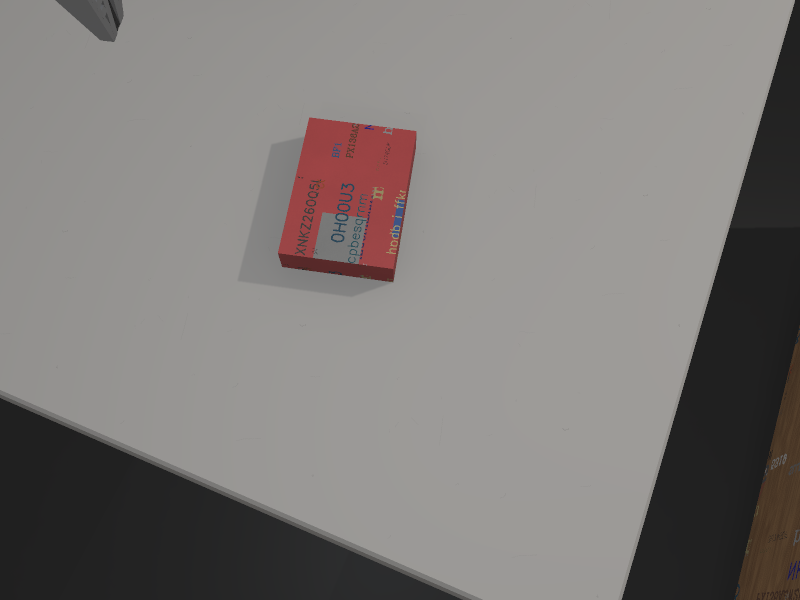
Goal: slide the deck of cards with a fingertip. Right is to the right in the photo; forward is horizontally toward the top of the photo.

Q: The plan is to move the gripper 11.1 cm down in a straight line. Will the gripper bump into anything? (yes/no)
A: no
